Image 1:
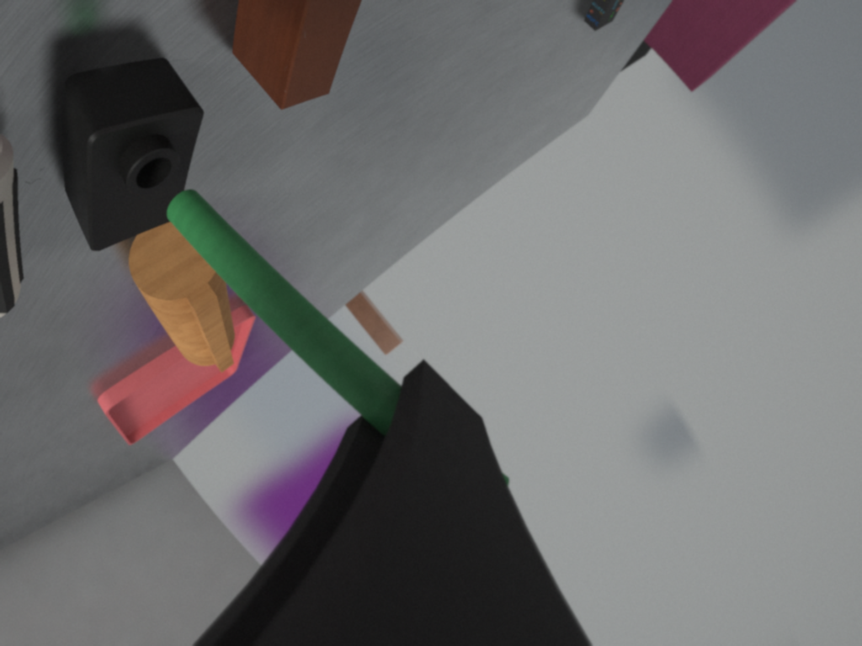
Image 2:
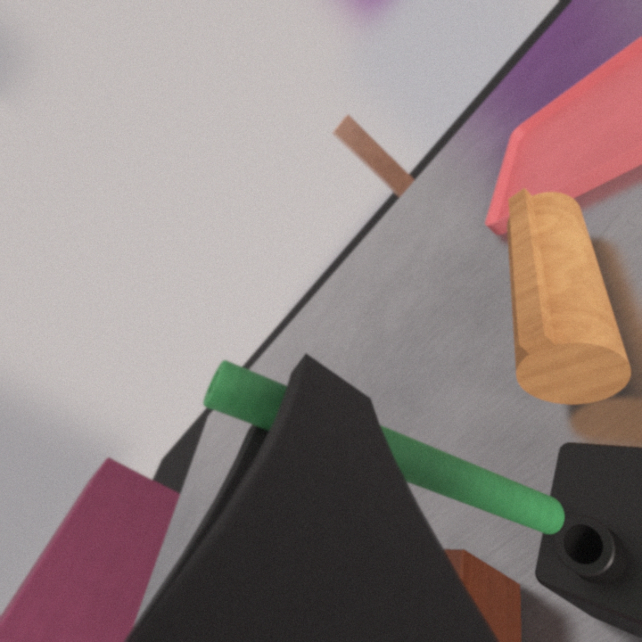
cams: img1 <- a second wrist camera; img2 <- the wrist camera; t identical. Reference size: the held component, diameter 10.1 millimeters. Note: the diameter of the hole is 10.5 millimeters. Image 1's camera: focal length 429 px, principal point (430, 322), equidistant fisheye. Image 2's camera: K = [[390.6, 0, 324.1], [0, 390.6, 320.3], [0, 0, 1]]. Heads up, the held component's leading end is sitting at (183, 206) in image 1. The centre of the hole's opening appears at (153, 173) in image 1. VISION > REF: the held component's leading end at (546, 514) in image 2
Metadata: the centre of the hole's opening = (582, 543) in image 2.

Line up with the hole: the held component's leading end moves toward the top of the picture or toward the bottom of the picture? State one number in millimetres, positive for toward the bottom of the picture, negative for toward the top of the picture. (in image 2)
0.8
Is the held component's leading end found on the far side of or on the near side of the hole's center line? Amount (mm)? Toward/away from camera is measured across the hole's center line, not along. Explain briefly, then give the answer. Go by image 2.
Image 2: tip at (546, 514), hole at (582, 543)
Image 1: tip at (183, 206), hole at (153, 173)
Let g be the gap along the axis, d the offset away from image 2's camera, and s the offset downward in image 2
s ≈ -0.8 mm
In image 2 it looks 9.7 mm out along the axis: 0.53 g + 0.85 d = 9.7
In image 1 it looks 11.5 mm out along the axis: 0.78 g + 0.47 d - 0.4 s = 11.5
Solving: g = 11.9 mm, d = 4.0 mm
Answer: 4.0 mm to the far side
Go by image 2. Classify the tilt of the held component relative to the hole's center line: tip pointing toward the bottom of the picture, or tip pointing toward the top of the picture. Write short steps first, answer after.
Tip at (546, 514)
50 mm back along its center line: (406, 458)
If it were straight, that would be at (425, 425)
The difference has a component of 38.0 px toward the bottom of the picture
At about 4.15 px/mm, that's 38.0 / 4.15 = 9.2 mm
Its rear end leans asin(9.2 / 50) = 11° that way, so its tip points toward the top of the picture
Answer: Up
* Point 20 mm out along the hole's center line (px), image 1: (187, 228)
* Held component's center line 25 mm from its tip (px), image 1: (241, 266)
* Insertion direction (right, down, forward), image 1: [-0.63, -0.77, 0.00]
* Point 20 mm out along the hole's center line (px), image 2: (539, 512)
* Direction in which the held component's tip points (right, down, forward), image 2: [0.85, 0.42, 0.31]
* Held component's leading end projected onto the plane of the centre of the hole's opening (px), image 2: (570, 531)
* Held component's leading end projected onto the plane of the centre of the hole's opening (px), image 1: (164, 175)
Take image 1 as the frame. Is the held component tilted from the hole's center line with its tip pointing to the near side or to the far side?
Far side
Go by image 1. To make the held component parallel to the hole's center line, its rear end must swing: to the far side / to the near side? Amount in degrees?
7 deg to the far side
